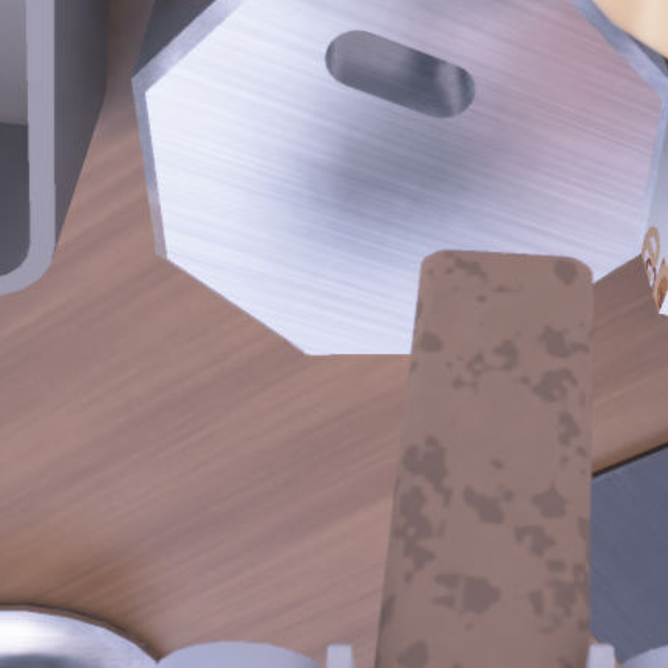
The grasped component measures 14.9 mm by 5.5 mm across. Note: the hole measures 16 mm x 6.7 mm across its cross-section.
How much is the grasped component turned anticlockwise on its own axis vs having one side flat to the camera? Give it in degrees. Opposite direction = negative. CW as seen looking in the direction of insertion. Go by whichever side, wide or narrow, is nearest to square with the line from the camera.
1
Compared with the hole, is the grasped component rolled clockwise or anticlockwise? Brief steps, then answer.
Across its tip, its midline runs from (427, 262) to (586, 272)
Matched to the hole, that would run from (434, 243) to (575, 290)
So it's rolled about 26° anticlockwise
=> anticlockwise
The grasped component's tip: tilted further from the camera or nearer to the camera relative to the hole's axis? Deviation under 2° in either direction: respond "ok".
nearer
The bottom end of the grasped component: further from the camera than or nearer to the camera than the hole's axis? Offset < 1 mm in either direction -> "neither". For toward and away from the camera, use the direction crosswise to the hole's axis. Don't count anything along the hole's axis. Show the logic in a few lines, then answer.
Tip at (506, 267), hole at (401, 75)
Gap along the axis ≈ 25.4 mm
Pushed straight in, it lands at (482, 105)
Its miss has a component of 38.3 px further from the camera
Scale that way ≈ 8.25 px/mm
Offset = 38.3 / 8.25 = 4.6 mm
=> further
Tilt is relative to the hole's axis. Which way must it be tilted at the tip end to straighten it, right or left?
left
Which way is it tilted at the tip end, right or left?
right
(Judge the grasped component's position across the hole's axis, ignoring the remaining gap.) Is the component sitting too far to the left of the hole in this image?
No
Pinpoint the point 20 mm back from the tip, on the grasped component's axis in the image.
(492, 488)
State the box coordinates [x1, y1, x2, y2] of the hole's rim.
[324, 30, 475, 118]
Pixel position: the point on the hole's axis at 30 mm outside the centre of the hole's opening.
(411, 272)
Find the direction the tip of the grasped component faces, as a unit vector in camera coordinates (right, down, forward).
[0.07, -0.81, 0.58]
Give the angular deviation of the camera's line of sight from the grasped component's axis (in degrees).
57
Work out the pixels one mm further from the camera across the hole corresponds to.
8.5
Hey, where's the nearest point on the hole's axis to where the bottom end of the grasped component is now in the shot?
(409, 235)
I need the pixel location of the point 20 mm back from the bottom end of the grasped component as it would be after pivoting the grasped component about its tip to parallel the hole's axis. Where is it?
(534, 449)
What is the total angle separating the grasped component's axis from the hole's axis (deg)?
18
